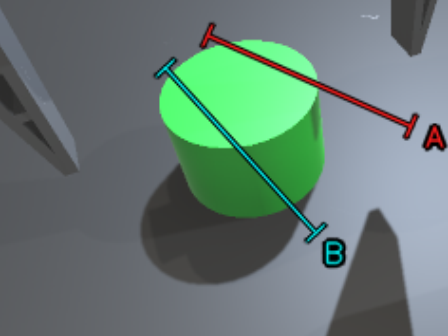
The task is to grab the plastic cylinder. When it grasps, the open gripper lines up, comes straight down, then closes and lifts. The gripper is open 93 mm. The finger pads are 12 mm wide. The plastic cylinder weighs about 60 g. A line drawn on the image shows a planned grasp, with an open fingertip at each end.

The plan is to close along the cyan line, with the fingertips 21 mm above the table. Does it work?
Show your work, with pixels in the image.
Open fingertips: (165, 67) and (315, 232)
Way in: clear.
The fingers overlap it by 13 mm from their tips.
Width at the pads: 48 mm
Once gripped, the pads press on it about 5° from head-on.
Weight: about 60 g
Center of mass: (248, 126), 9 mm horizontally from the middle of where it's gripped
The pads can hold that.
Answer: Yes.
